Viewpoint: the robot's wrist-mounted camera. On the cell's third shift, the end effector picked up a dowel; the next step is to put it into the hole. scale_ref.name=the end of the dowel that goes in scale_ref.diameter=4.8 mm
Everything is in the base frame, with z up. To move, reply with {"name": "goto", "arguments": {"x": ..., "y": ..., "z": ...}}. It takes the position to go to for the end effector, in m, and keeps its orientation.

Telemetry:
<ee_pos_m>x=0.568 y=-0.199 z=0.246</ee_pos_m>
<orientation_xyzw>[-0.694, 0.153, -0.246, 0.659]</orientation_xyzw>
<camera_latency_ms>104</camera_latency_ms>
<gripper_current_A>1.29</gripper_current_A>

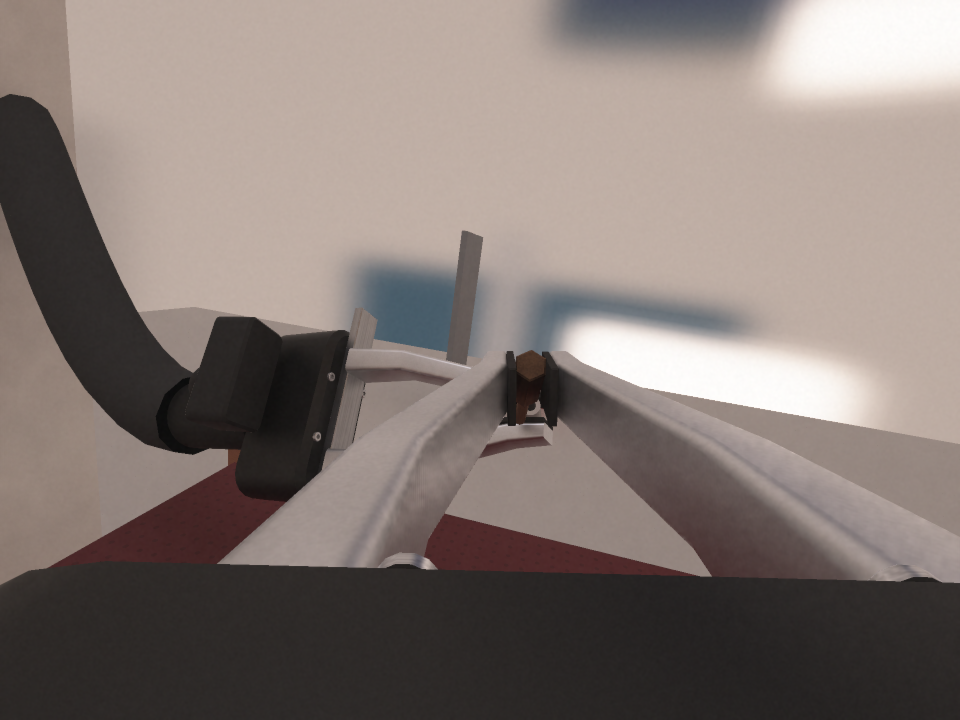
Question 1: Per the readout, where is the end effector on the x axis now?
0.568 m
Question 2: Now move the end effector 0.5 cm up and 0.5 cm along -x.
{"name": "goto", "arguments": {"x": 0.563, "y": -0.199, "z": 0.251}}
